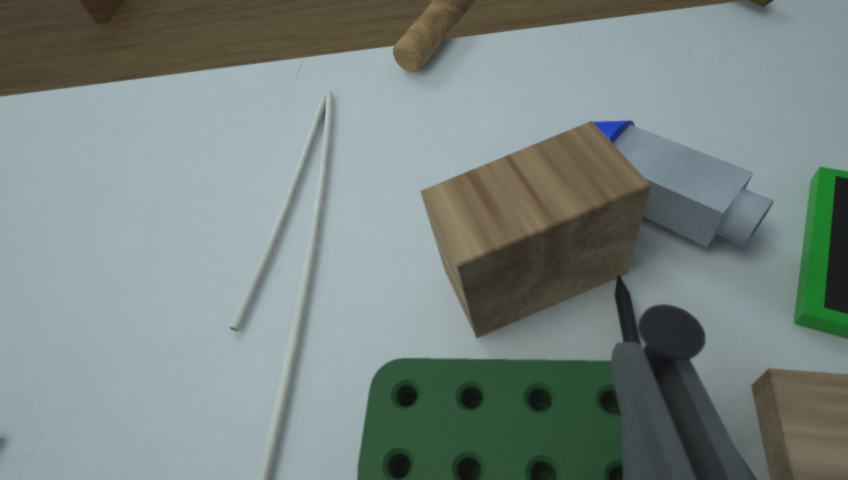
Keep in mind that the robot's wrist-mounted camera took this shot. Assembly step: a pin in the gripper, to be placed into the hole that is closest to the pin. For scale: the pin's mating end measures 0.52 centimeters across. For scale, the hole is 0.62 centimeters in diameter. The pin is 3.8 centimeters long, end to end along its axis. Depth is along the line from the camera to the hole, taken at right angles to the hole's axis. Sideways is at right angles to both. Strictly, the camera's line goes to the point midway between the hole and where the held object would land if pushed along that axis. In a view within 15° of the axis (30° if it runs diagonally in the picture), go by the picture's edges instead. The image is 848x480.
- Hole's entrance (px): (613, 400)
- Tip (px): (619, 413)
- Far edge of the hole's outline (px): (617, 389)
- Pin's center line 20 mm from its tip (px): (643, 375)
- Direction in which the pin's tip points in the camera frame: [0.04, 0.67, 0.74]
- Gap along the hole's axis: 2.8 mm
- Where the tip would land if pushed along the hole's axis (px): (618, 416)

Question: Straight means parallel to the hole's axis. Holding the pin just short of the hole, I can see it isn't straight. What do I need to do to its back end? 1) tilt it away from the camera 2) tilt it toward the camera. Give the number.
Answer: 2

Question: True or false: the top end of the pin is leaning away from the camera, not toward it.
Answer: True

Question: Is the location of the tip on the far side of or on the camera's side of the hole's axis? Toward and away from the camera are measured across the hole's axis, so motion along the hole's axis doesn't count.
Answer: Camera's side

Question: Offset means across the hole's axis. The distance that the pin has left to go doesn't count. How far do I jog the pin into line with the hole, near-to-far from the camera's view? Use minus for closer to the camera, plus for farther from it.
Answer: +3.3 mm

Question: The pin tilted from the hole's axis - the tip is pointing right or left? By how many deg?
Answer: 4 deg left

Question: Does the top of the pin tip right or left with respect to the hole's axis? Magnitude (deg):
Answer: 4 deg right
